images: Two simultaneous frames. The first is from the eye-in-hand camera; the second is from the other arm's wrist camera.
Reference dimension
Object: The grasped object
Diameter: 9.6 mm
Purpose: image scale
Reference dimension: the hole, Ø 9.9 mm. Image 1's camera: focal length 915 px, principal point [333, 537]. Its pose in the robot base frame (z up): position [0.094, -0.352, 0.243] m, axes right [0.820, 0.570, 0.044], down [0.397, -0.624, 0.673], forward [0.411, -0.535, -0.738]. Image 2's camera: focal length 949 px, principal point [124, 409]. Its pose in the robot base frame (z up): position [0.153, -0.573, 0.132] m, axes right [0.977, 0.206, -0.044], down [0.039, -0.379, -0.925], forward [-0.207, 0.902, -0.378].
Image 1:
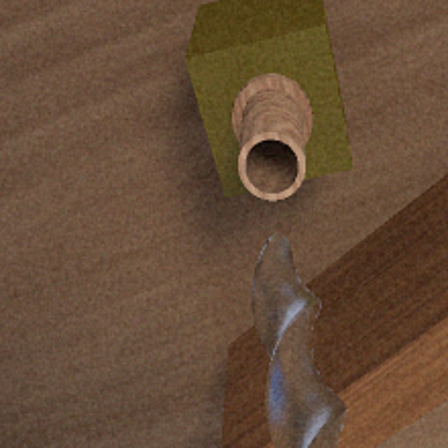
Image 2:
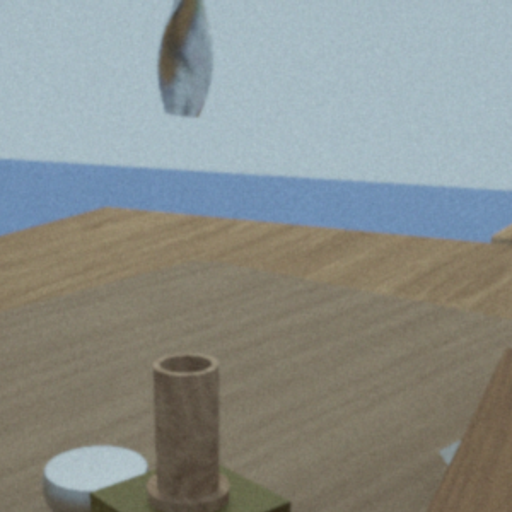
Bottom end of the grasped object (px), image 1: [279, 264]
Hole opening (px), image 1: [271, 167]
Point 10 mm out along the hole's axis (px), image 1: [271, 188]
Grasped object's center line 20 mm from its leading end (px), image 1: [292, 337]
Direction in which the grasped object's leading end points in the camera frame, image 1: [-0.13, -0.69, 0.71]
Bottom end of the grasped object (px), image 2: [181, 114]
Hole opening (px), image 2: [185, 363]
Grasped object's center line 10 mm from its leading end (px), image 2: [186, 53]
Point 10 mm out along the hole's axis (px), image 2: [184, 312]
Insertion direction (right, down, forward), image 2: [0.04, 0.92, 0.38]
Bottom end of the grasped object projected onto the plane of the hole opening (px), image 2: [186, 358]
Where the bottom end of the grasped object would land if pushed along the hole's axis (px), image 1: [279, 153]
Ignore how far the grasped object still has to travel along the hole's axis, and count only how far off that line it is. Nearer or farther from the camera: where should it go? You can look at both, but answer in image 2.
nearer
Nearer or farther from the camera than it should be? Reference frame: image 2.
farther
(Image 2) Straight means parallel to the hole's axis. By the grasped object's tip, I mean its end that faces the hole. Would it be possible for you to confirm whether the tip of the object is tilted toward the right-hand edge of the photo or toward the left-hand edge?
It is tilted toward the left-hand edge.
